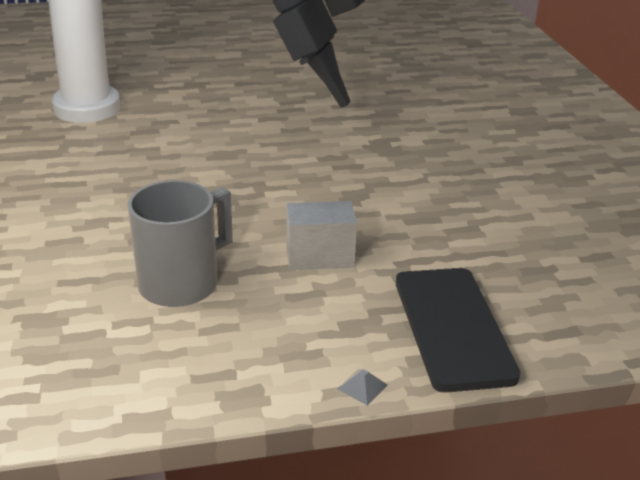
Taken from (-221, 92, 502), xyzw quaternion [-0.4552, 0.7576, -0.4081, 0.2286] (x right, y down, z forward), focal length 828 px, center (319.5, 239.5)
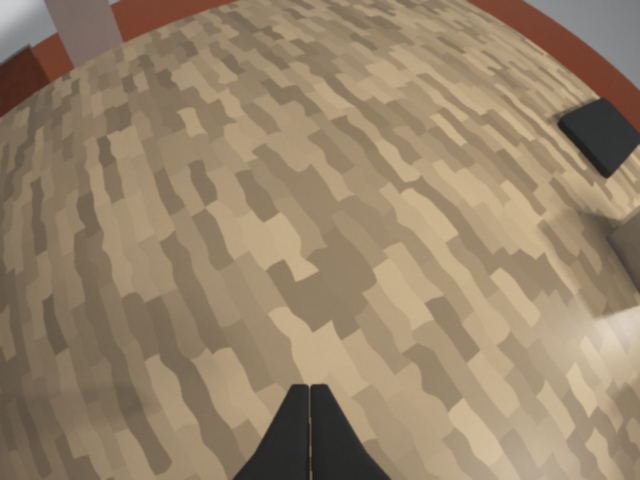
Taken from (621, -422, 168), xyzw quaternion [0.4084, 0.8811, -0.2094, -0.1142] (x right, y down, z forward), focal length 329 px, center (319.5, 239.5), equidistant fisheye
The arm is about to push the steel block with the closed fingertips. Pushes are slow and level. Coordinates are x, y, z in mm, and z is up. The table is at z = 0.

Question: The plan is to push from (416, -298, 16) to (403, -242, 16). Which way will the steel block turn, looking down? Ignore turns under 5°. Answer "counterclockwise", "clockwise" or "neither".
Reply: counterclockwise
